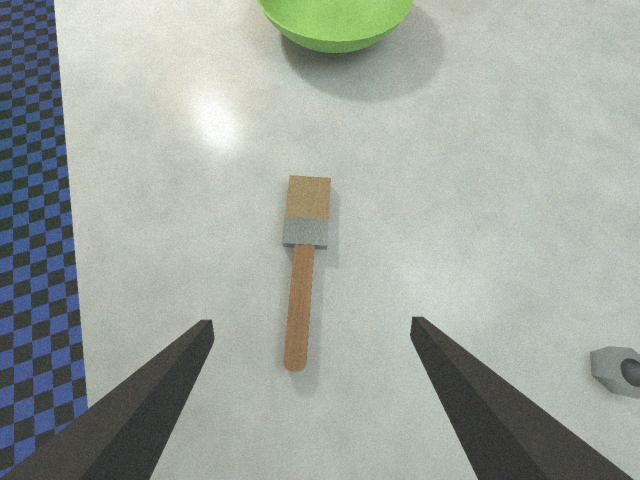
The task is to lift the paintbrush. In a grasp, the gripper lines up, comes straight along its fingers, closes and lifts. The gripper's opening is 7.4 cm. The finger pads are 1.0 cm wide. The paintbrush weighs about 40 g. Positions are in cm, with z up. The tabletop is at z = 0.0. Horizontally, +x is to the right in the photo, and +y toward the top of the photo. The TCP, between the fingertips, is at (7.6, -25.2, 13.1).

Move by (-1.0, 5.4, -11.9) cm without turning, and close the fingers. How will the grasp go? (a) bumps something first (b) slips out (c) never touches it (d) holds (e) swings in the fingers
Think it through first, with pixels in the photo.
Open fingertips: (260, 262) and (344, 261)
Their height above the table: 1.2 cm
Way in: clear.
The fingers overlap it by 0.4 cm from their tips.
Width at the pads: 1.8 cm
Once gripped, the pads press on it about 5° from head-on.
Weight: about 40 g
Center of mass: (304, 247)
The pads can hold that.
Answer: d

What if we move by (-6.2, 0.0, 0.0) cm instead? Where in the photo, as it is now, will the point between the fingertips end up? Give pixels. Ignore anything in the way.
(144, 327)

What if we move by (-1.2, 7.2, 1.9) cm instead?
(283, 134)

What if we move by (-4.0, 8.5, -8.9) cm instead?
(264, 215)

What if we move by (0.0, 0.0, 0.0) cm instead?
(313, 327)

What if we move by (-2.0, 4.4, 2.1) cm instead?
(257, 193)

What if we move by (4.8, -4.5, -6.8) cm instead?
(395, 408)

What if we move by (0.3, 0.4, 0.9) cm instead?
(320, 315)

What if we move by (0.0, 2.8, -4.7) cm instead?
(313, 276)
